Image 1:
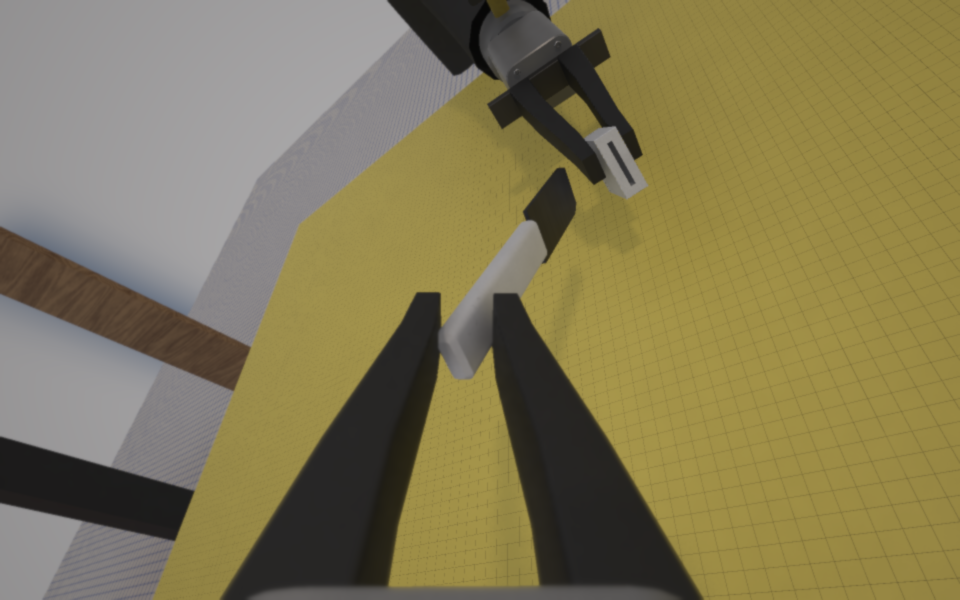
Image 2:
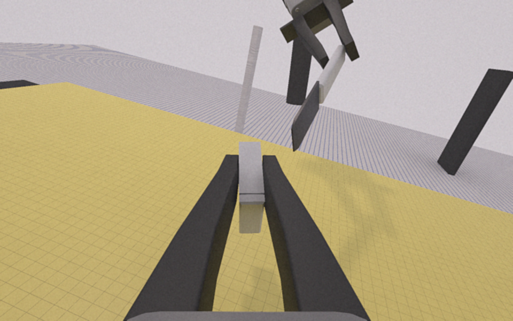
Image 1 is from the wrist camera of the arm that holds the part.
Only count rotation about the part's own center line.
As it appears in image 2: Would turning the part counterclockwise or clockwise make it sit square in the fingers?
Counterclockwise
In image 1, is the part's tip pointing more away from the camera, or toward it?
Away
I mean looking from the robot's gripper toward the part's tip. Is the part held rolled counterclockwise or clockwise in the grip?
Counterclockwise
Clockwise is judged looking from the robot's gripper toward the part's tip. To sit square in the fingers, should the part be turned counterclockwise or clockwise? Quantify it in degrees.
26 deg clockwise
